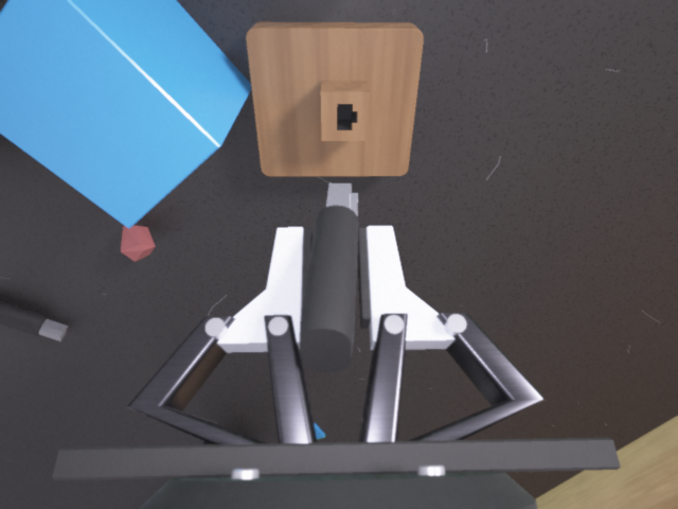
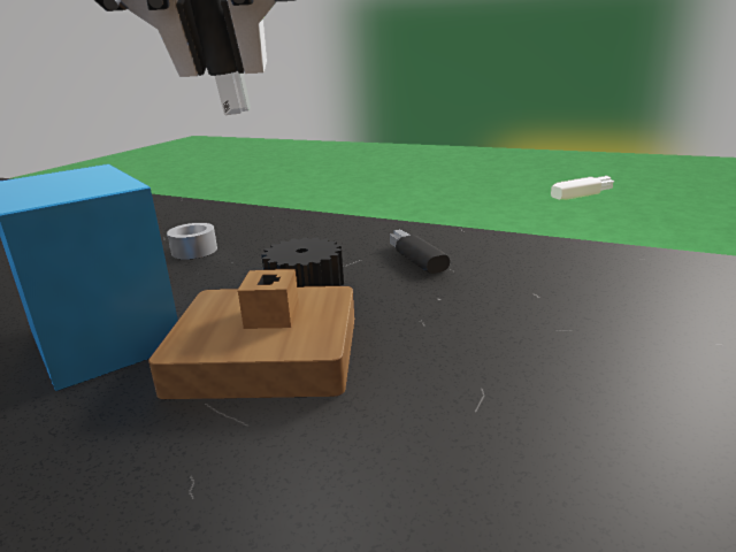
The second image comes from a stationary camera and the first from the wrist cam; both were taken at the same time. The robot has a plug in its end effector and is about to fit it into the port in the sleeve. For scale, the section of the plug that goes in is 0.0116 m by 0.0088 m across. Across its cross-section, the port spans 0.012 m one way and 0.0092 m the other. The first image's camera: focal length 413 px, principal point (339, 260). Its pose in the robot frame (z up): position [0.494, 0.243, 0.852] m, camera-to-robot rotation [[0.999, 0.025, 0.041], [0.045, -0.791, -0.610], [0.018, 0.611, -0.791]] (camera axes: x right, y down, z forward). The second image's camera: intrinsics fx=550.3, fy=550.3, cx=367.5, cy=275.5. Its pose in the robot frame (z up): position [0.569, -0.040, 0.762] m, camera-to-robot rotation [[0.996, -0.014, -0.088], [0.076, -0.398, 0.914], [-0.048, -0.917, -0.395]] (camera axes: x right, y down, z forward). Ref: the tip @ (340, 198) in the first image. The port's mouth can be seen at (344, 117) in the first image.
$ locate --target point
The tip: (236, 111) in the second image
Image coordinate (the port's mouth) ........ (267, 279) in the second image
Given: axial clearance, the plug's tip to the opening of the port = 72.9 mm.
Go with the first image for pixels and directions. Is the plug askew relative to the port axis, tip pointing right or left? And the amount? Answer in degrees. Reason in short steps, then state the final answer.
Tip at (340, 198)
50 mm back along its center line: (327, 327)
If it were straight, that would be at (344, 312)
The difference has a component of 18.3 px left
At about 4.52 px/mm, that's 18.3 / 4.52 = 4.0 mm
Its rear end leans asin(4.0 / 50) = 5° that way, so its tip points right
Answer: 5° right
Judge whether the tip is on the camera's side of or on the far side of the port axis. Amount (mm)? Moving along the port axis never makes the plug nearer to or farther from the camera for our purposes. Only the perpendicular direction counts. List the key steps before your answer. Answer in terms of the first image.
The first image: tip at (340, 198), port at (344, 117)
The second image: tip at (236, 111), port at (267, 279)
Let g be the gap along the axis, d the offset away from the first image's camera, and s the offset to the right in the first image
s ≈ -3.5 mm
In the first image it looks 23.9 mm out along the axis: 0.32 g + 0.95 d + 0.03 s = 23.9
In the second image it looks 67.3 mm out along the axis: 0.92 g - 0.38 d - 0.07 s = 67.3
Solving: g = 73.1 mm, d = 0.6 mm
Answer: 0.6 mm to the far side
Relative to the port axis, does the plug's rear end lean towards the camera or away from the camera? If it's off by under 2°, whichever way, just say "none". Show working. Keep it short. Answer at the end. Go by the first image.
If it were straight, the plug would be seen about 29° from end-on
It's seen about 35° from end-on
Its rear end leans 35 - 29 = 6° away from the camera, so its tip points towards the camera
Answer: away
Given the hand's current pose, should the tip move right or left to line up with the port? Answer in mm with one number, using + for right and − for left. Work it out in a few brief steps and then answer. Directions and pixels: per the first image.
Tip at (340, 198), port at (344, 117)
Gap along the axis ≈ 72.9 mm
Pushed straight in, it lands at (337, 119)
Its miss has a component of 7.7 px left
Scale that way ≈ 2.21 px/mm
Offset = 7.7 / 2.21 = 3.5 mm
Answer: 3.5
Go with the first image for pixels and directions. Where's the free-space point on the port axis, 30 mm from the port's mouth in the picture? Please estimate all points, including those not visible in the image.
(346, 142)
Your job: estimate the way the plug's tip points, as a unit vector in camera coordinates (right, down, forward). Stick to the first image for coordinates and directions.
[0.06, -0.69, 0.72]
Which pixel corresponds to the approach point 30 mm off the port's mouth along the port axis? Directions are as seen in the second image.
(258, 215)
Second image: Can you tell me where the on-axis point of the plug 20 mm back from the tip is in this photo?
(223, 57)
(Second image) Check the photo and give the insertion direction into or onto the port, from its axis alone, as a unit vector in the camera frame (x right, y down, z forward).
[0.05, 0.92, 0.40]
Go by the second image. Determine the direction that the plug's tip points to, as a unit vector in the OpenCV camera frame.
[0.13, 0.87, 0.48]
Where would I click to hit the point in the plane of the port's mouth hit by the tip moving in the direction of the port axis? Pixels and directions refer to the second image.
(259, 280)
